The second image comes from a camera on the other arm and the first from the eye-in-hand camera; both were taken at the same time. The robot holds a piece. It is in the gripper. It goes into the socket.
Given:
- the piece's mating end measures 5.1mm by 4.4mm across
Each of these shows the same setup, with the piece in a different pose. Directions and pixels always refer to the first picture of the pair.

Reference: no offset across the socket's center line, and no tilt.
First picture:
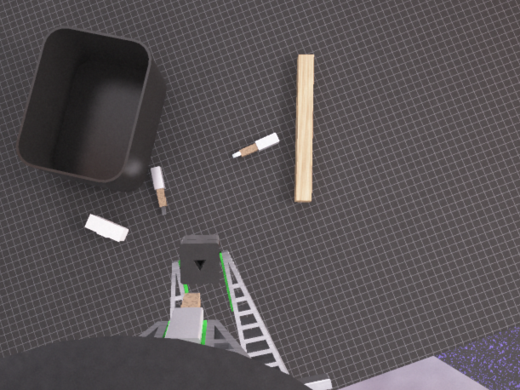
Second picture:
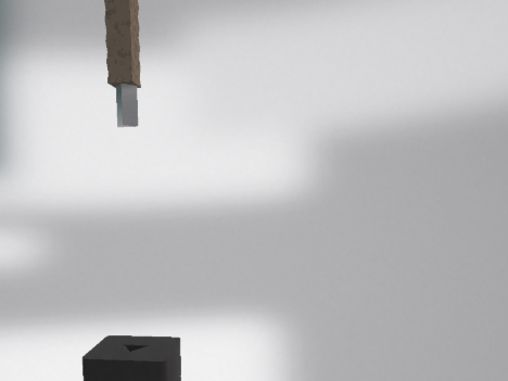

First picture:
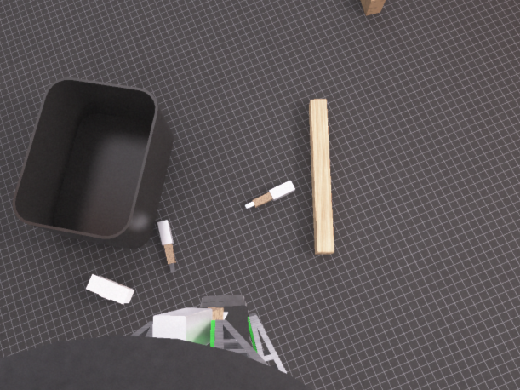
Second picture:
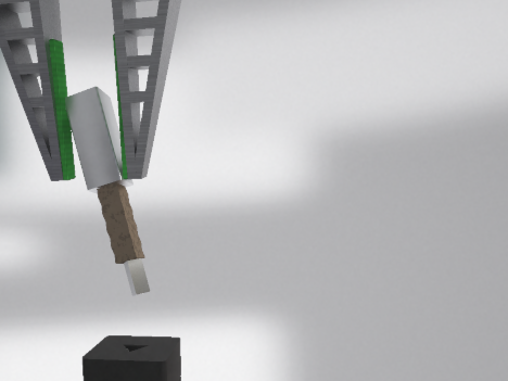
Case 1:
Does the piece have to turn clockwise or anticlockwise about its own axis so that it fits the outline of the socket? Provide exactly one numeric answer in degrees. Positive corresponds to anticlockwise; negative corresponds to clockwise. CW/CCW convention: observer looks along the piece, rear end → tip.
2

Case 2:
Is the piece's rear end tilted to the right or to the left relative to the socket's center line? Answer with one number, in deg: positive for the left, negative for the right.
16
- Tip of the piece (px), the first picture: [222, 315]
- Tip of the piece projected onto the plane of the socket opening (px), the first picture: [222, 309]
